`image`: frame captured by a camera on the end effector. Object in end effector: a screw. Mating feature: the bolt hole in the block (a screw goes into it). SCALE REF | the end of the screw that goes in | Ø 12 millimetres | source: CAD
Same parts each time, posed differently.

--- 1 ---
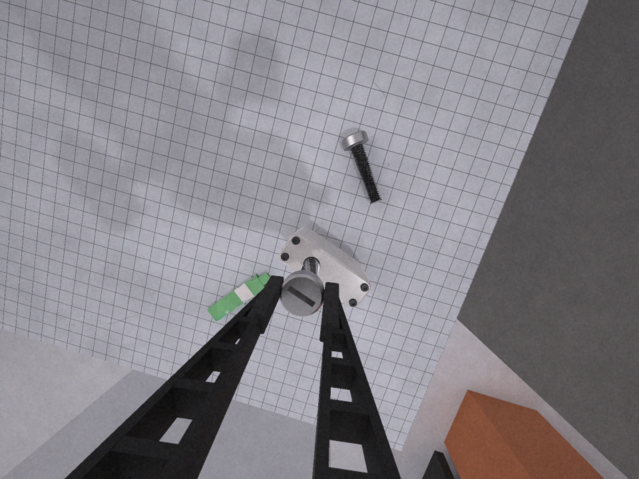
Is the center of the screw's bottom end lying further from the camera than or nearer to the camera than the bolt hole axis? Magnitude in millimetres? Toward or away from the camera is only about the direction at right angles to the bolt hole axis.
0 mm
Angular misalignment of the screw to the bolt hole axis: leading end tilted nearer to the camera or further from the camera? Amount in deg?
0°
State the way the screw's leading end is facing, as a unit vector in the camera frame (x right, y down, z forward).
[0.05, -0.15, 0.99]
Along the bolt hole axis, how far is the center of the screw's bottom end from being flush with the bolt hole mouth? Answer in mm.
Hard to tell from this far: about 0 to 14 mm. A closer look would settle it.

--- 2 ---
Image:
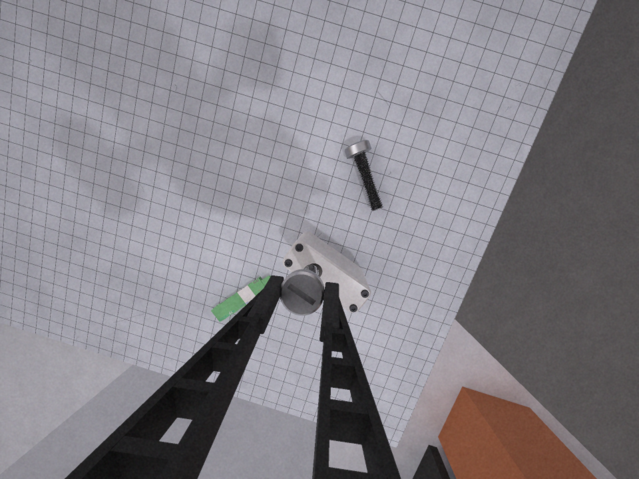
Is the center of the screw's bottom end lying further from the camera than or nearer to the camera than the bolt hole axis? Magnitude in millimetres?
nearer, 1 mm
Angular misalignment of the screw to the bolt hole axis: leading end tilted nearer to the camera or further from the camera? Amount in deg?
further, 7°
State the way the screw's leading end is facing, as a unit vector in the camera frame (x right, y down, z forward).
[0.04, -0.05, 1.00]
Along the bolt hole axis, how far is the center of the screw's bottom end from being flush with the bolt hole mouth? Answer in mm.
Hard to tell from this far: about 0 to 20 mm. A closer look would settle it.

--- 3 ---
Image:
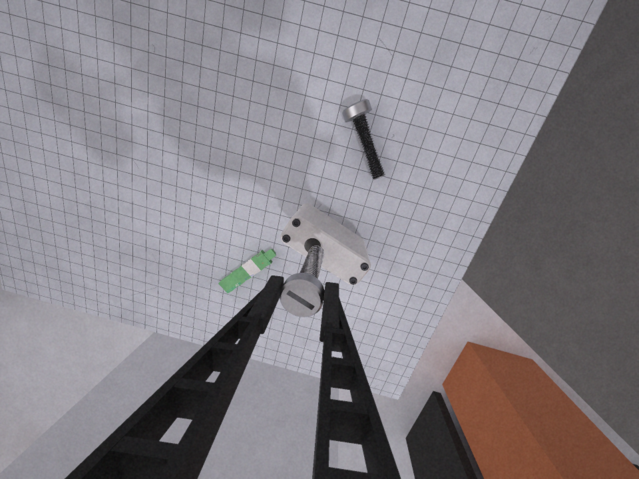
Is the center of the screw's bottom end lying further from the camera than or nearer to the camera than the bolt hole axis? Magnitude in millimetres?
further, 1 mm
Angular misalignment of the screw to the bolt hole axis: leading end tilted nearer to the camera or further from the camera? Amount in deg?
nearer, 3°
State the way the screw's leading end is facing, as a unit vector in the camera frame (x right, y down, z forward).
[0.13, -0.35, 0.93]
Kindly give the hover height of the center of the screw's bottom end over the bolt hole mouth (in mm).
8 mm

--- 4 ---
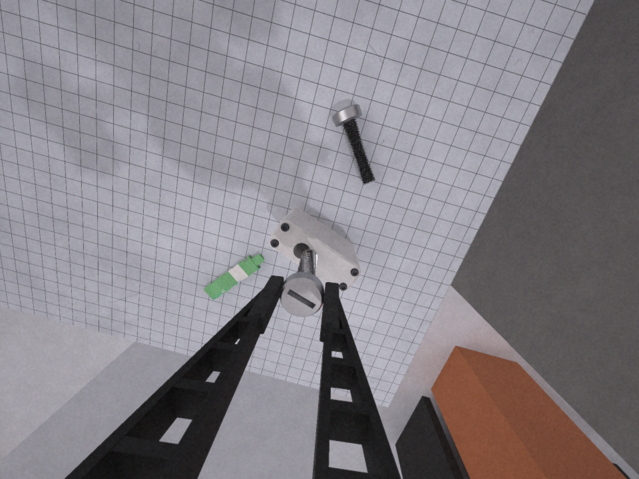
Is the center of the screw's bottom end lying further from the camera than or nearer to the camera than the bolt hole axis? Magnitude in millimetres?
further, 1 mm
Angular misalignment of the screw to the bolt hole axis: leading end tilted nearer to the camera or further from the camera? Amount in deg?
further, 1°
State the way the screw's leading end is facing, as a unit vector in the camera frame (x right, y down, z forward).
[0.03, -0.29, 0.96]
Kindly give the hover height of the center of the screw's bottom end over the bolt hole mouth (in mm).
2 mm

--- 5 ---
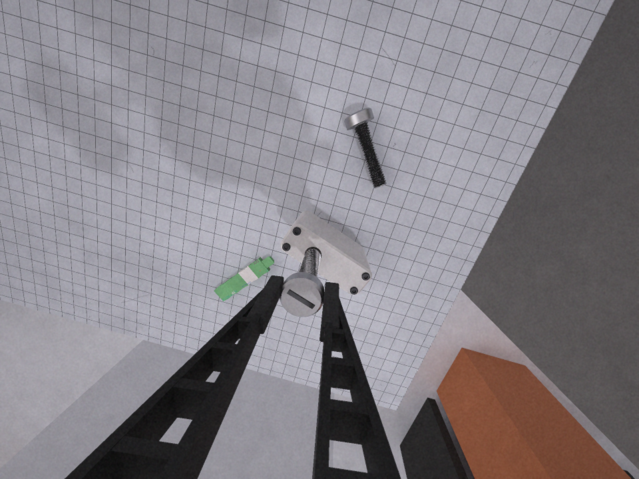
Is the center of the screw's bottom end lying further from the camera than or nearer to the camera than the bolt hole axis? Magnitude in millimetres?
0 mm
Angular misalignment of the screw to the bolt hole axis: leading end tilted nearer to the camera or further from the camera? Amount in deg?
0°
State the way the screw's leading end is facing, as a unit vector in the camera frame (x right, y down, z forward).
[0.07, -0.30, 0.95]
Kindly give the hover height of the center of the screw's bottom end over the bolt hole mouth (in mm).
2 mm

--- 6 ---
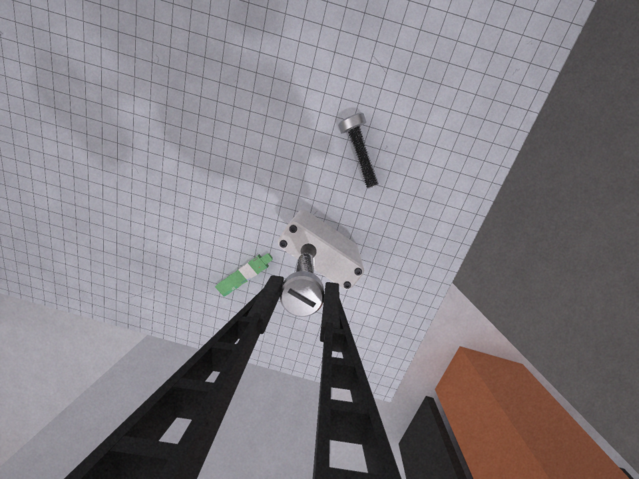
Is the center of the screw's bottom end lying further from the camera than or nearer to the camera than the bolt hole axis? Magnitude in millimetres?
further, 2 mm
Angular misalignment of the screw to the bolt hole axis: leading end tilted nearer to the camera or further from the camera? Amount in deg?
further, 5°
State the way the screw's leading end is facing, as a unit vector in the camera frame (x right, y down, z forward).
[-0.02, -0.23, 0.97]
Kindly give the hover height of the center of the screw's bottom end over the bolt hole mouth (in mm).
14 mm

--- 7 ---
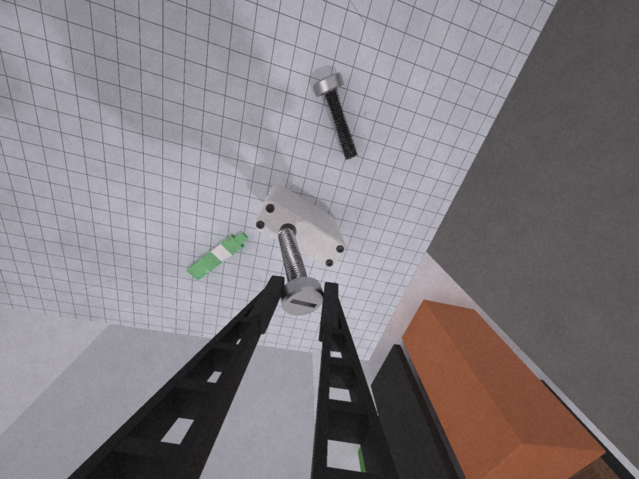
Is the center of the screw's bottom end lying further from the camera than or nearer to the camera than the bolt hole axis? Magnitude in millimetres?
nearer, 2 mm
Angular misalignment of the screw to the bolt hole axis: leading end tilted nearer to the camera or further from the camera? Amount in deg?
nearer, 11°
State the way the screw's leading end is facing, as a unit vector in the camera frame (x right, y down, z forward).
[-0.26, -0.61, 0.75]
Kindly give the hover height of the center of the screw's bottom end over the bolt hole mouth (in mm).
12 mm

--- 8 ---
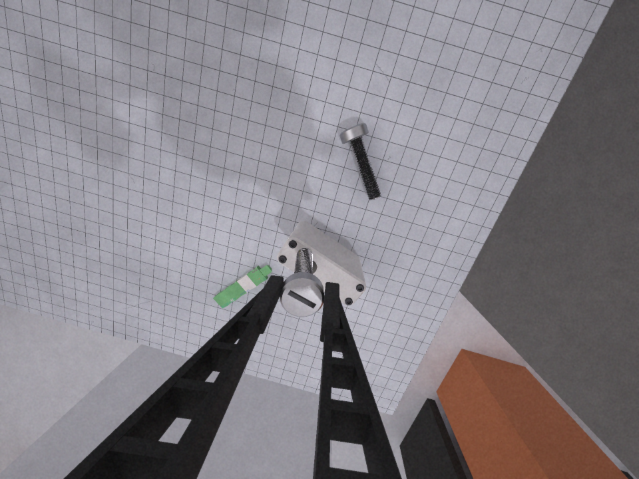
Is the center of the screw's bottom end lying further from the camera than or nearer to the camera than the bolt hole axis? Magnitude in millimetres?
nearer, 10 mm
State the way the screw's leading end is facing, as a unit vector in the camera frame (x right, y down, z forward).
[-0.04, -0.31, 0.95]
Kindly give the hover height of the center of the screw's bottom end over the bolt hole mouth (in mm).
4 mm
